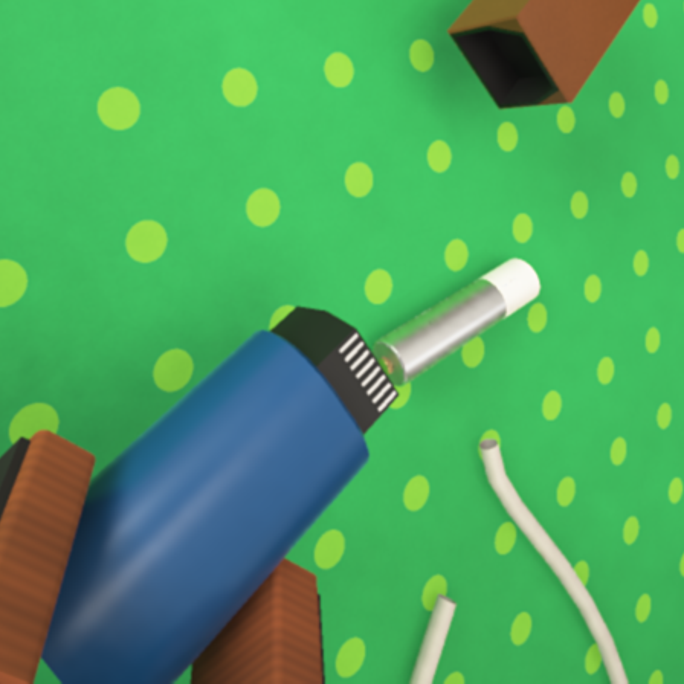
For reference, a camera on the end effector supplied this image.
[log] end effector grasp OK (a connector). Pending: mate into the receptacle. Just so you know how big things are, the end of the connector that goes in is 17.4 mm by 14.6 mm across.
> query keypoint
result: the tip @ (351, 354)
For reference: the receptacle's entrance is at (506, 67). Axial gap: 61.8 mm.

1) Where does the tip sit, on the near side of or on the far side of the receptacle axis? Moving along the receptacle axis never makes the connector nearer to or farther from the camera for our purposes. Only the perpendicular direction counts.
Near side

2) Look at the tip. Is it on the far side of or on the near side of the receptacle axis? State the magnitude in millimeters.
Near side, 1 mm

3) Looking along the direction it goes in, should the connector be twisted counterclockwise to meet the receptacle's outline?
No.

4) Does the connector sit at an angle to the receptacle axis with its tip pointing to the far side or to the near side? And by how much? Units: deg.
Far side, 6°

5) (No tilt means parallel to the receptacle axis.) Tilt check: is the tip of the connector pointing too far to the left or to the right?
right
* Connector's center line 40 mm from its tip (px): (127, 581)
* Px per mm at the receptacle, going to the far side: 3.3
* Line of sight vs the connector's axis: 71°
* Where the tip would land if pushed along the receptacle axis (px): (541, 85)
